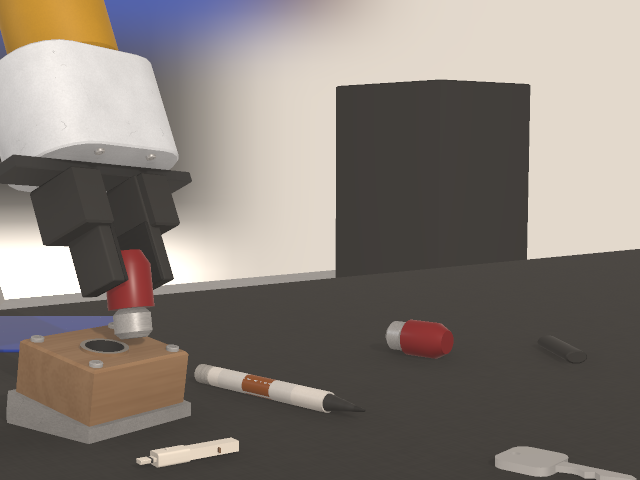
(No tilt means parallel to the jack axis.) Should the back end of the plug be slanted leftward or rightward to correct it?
It should be slanted rightward.
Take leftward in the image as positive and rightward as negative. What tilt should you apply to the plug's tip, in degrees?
11°
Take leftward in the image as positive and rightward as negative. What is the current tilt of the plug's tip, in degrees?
-11°
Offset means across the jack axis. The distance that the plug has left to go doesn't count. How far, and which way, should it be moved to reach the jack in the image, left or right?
13.2 mm left
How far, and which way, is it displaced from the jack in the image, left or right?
13.2 mm right
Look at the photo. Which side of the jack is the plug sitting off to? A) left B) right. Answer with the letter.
B
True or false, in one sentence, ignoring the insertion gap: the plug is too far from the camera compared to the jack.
True, it is too far from the camera.
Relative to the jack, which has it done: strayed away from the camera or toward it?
away
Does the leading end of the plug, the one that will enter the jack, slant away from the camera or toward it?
toward
